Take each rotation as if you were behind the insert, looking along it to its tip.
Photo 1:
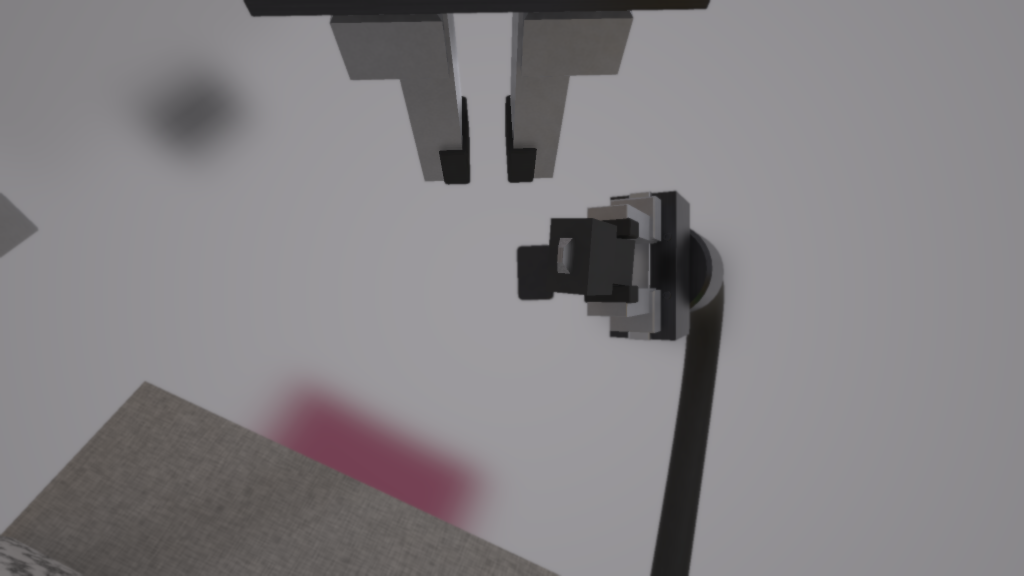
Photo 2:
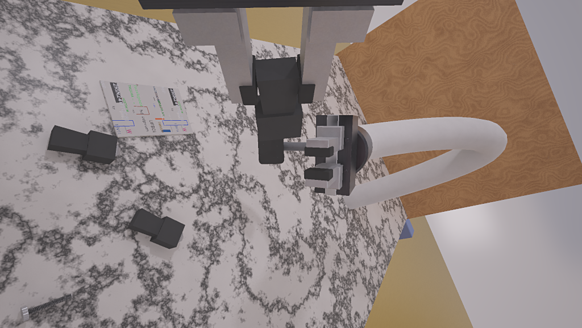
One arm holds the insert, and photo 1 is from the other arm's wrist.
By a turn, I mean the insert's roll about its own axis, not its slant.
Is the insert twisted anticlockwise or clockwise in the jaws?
Anticlockwise
